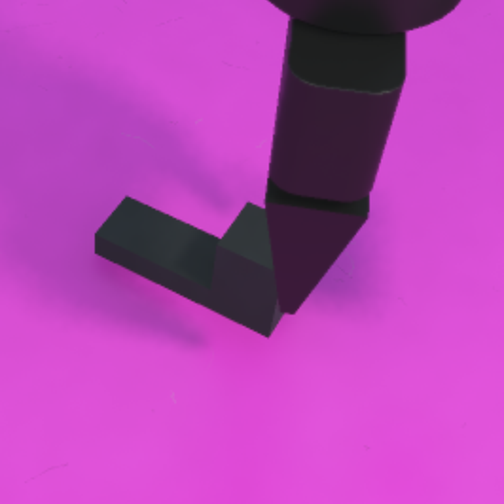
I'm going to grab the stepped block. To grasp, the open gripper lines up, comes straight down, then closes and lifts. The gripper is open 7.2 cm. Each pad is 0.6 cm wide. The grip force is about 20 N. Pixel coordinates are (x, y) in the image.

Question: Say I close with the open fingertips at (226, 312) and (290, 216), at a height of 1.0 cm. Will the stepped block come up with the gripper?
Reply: Yes
